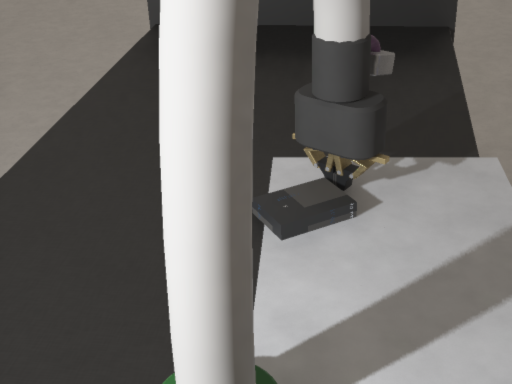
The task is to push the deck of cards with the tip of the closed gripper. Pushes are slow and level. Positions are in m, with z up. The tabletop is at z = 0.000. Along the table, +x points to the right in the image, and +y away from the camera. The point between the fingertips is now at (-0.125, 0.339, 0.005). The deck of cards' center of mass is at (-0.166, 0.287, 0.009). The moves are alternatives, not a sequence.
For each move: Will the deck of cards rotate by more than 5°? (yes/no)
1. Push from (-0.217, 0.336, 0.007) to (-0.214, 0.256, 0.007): yes
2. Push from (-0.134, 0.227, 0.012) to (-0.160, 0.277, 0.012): no
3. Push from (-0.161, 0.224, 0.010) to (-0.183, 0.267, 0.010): yes
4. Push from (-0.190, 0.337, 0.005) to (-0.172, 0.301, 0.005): no
